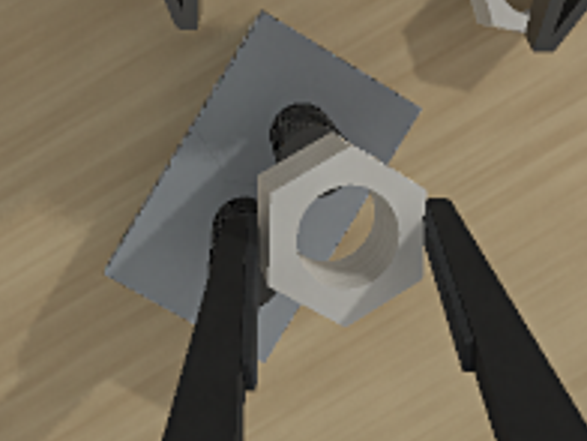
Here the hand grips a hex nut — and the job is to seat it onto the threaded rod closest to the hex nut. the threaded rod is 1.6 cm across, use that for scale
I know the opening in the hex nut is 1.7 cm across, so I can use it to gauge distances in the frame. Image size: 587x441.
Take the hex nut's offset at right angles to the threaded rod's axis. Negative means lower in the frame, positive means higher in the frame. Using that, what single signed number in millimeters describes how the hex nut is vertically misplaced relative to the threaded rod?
-4.6 mm
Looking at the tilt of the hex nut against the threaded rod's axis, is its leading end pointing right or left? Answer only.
left
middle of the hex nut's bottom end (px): [328, 214]
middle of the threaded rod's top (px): [315, 162]
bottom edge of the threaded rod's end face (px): [315, 196]
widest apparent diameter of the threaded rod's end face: 70 px
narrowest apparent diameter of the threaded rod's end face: 68 px
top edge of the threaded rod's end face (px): [315, 127]
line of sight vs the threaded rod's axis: 14°
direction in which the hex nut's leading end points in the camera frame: [-0.19, -0.07, 0.98]
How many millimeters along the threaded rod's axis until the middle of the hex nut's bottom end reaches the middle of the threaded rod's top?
Can't tell exactly when looking along the axis: roughly 8 to 25 mm. A look from the side would settle it.
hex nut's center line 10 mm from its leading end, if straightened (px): [335, 232]
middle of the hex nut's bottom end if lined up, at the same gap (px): [328, 189]
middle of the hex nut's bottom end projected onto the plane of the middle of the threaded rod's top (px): [315, 184]
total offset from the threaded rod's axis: 4.6 mm
